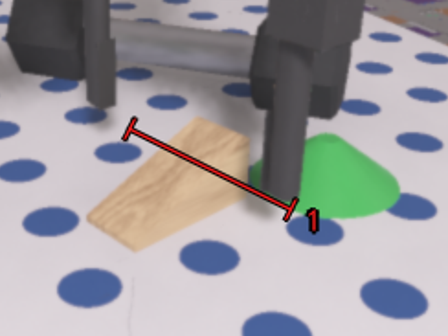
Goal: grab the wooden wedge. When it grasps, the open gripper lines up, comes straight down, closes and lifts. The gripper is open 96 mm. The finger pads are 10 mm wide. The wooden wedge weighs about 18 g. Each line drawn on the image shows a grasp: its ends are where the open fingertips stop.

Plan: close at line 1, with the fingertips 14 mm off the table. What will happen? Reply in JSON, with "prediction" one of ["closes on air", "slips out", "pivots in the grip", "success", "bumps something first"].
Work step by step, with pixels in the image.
Open fingertips: (129, 129) and (290, 209)
Way in: clear.
The fingers overlap it by 13 mm from their tips.
Width at the pads: 29 mm
Once gripped, the pads press on it head-on.
Weight: about 18 g
Center of mass: (183, 182), 11 mm horizontally from the middle of where it's gripped
The pads can hold that.
Answer: {"prediction": "success"}
